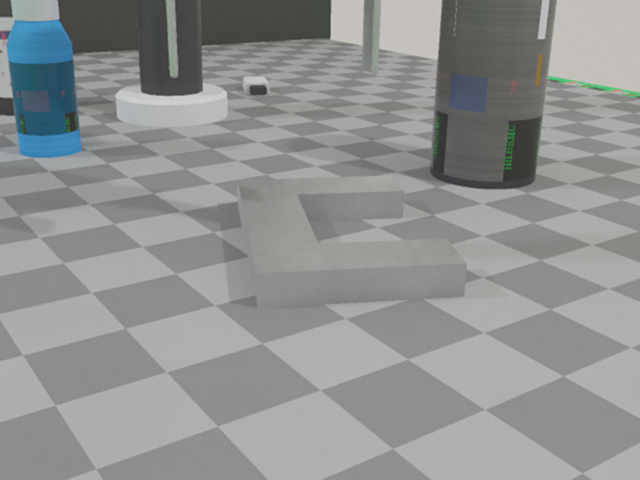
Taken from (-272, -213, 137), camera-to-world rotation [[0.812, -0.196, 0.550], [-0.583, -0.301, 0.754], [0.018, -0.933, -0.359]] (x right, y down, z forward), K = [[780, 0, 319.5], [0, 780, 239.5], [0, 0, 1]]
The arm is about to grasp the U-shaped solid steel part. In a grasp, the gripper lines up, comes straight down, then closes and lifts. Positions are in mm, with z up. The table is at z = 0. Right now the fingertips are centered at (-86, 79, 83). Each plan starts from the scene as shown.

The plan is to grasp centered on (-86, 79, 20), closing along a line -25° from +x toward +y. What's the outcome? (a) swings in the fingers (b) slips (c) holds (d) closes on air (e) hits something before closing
d

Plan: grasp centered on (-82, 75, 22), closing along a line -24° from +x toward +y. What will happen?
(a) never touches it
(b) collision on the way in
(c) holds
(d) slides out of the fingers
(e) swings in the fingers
a

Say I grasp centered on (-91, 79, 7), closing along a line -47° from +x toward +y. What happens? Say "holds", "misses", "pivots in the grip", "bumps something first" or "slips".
pivots in the grip

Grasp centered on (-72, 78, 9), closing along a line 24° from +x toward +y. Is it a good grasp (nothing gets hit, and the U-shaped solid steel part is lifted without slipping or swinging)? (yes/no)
no

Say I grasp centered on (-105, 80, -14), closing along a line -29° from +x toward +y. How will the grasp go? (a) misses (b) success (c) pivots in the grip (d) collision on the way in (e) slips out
d

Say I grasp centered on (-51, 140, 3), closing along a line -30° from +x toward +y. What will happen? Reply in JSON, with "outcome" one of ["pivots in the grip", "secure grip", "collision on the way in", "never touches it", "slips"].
{"outcome": "collision on the way in"}

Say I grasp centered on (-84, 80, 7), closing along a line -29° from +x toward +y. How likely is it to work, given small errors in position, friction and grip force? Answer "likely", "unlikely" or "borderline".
likely
